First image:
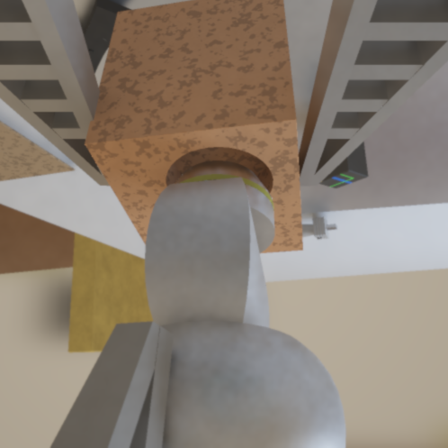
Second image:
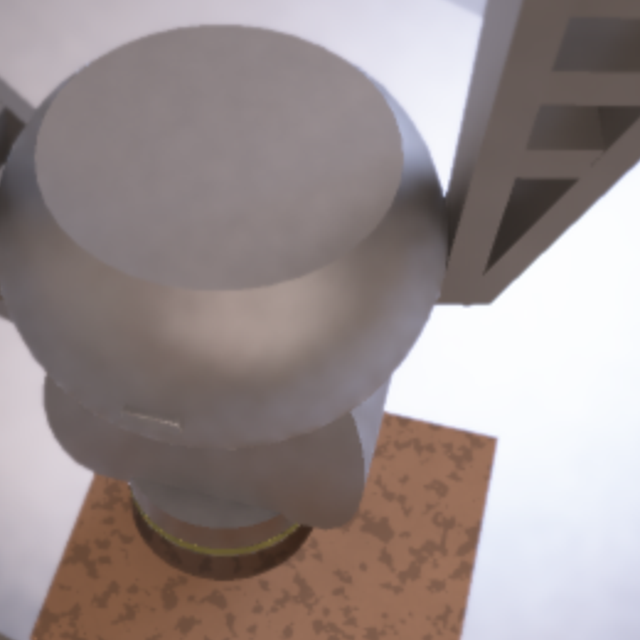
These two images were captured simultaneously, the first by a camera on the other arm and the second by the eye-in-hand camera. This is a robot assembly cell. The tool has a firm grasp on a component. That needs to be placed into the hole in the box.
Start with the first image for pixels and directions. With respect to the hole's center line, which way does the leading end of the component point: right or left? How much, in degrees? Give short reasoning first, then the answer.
Leading end at (219, 187)
30 mm back along its center line: (215, 329)
If it were straight, that would be at (215, 329)
The difference has a component of 0.1 px right
At about 5.98 px/mm, that's 0.1 / 5.98 = 0.0 mm
Its rear end leans asin(0.0 / 30) = 0° that way
Answer: 0°

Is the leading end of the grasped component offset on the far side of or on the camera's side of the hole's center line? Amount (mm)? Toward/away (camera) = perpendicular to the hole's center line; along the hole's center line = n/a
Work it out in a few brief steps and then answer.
The first image: leading end at (219, 187), hole at (219, 184)
The second image: leading end at (225, 491), hole at (225, 493)
Let g be the gap along the axis, d the offset away from the first image's camera, and s the offset to the right in the first image
s ≈ -0.1 mm
In the first image it looks 0.7 mm out along the axis: 0.78 g + 0.63 d = 0.7
In the second image it looks 0.1 mm across the axis (right is positive): 0.89 d + 0.46 s = 0.1
Solving: g = 0.8 mm, d = 0.2 mm
Answer: far side, 0.2 mm

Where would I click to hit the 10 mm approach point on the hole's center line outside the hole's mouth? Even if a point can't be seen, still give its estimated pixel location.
(218, 224)

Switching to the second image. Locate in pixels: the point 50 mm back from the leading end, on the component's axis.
(220, 189)

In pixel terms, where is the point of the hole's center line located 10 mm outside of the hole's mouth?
(224, 448)

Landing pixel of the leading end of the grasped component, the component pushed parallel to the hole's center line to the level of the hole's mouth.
(225, 494)

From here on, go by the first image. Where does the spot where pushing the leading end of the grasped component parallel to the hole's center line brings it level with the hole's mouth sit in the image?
(219, 184)
